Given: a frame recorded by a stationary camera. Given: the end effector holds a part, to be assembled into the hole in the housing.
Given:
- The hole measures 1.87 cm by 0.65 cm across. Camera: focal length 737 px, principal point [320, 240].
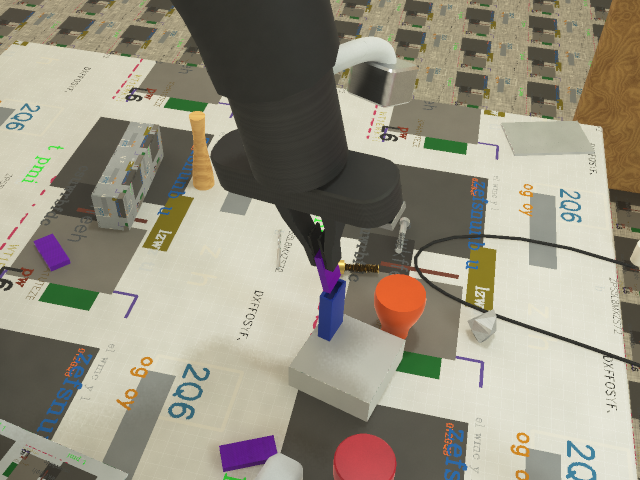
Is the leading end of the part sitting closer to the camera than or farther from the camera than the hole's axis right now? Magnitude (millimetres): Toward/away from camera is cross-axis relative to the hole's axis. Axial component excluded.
0.8 mm closer
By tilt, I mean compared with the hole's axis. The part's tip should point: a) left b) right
a
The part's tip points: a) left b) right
b
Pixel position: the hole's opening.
[333, 288]
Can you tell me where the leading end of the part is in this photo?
[332, 283]
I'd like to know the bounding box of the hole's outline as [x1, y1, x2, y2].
[323, 278, 342, 298]
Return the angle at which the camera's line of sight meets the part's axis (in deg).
39
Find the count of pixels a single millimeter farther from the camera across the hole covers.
1.0
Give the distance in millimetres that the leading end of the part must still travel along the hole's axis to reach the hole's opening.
6.6 mm
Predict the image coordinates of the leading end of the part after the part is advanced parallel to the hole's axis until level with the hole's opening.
[331, 289]
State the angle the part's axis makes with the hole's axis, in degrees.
12
